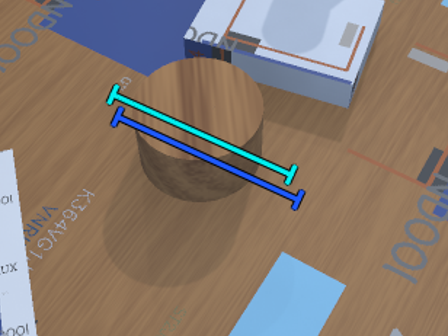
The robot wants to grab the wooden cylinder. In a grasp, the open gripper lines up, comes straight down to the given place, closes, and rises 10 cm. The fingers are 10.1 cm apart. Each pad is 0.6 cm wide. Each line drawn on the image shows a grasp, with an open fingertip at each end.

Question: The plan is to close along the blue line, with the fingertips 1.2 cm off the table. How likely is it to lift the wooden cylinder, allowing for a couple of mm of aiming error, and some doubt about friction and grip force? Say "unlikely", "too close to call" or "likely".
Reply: likely
